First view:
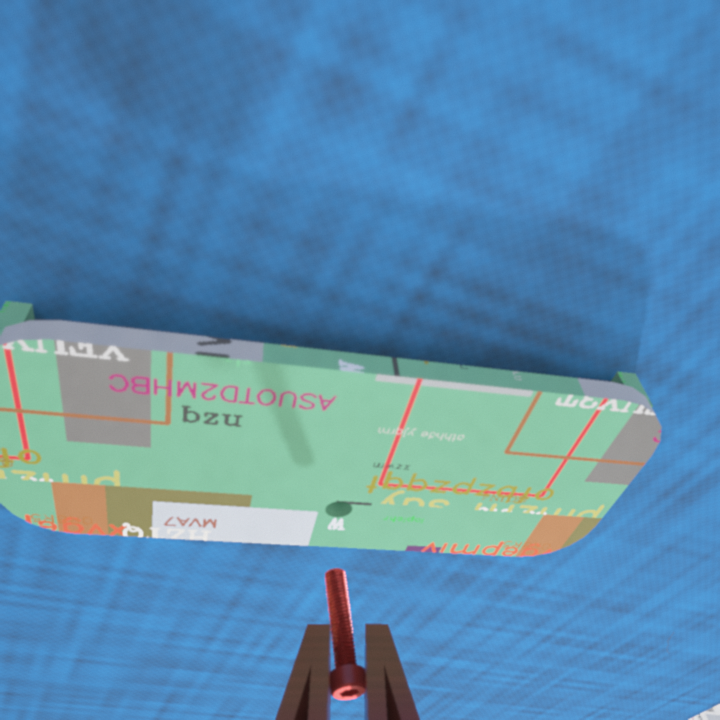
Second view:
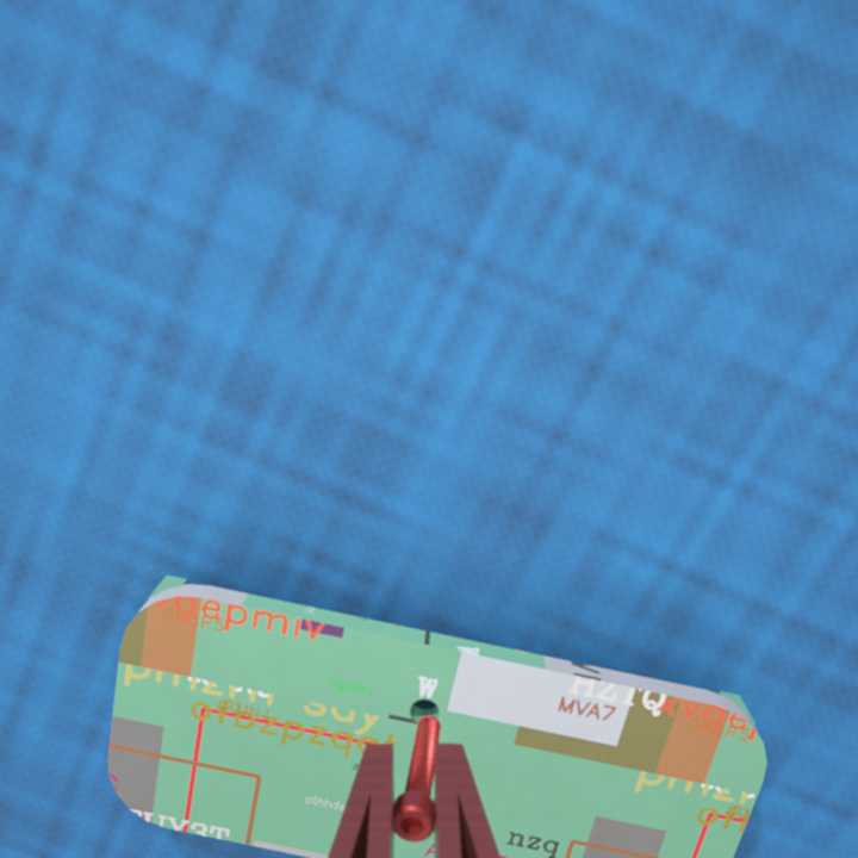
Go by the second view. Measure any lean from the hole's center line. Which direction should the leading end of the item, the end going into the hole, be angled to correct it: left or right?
left

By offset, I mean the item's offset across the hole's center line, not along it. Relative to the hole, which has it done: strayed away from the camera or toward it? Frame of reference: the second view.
toward

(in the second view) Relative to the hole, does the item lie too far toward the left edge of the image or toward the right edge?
It lies too far toward the right edge.
